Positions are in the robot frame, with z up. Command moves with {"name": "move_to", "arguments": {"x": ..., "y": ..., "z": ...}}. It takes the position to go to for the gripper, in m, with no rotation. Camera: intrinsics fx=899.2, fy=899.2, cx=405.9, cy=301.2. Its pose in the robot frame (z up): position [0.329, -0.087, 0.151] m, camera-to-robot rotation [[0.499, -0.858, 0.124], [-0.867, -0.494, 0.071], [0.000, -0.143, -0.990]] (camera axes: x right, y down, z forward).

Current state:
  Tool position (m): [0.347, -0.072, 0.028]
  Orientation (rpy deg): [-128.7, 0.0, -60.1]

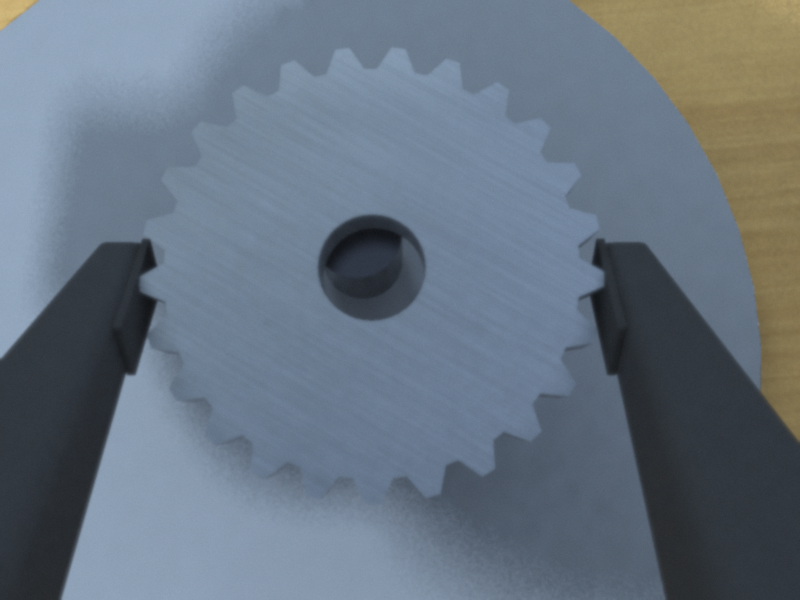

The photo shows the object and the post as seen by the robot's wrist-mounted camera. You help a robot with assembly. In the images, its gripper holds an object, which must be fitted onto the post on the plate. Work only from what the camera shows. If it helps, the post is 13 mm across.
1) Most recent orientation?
[-128.7, 0.0, -60.1]

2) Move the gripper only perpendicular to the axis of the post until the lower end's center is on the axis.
{"name": "move_to", "arguments": {"x": 0.352, "y": -0.066, "z": 0.028}}
